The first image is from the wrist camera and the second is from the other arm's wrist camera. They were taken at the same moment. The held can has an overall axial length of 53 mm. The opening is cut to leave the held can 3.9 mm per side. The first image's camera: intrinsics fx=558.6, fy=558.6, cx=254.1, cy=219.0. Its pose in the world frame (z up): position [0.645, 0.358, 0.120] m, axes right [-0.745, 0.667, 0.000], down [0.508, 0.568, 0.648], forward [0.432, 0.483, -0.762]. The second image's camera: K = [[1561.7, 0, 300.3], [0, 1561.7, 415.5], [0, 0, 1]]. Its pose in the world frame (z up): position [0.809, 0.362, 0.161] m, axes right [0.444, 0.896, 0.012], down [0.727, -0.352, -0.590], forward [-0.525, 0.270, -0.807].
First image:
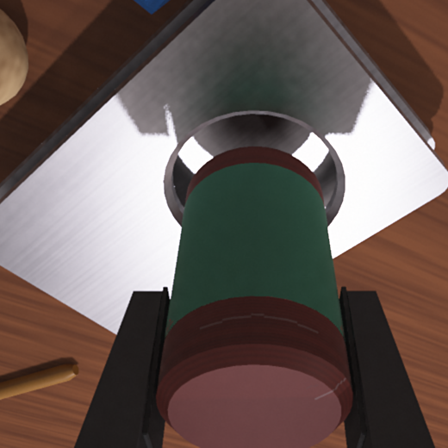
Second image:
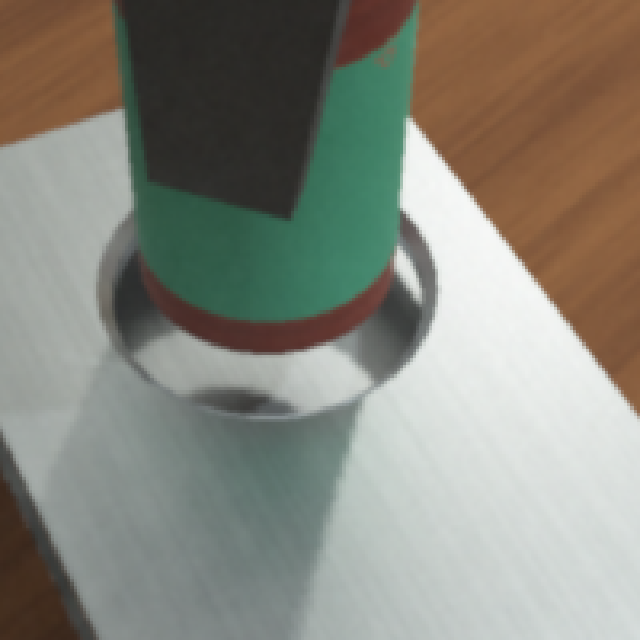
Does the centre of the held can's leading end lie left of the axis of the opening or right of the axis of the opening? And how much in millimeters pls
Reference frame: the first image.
0.0 mm
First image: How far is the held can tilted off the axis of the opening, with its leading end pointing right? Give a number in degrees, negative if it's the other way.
0
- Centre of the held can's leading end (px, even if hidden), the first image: (254, 198)
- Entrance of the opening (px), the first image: (254, 191)
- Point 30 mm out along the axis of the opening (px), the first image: (254, 290)
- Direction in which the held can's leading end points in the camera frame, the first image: [0.00, -0.65, 0.76]
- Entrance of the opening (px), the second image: (268, 280)
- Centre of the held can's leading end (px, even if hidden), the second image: (268, 266)
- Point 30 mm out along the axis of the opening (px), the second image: (266, 91)
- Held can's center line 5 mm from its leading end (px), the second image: (267, 238)
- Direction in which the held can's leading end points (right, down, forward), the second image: [-0.01, 0.59, 0.81]
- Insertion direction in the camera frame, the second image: [-0.01, 0.59, 0.81]
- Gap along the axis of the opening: 2.5 mm
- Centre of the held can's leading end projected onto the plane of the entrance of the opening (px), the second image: (268, 280)
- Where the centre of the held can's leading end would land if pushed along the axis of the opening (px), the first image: (254, 191)
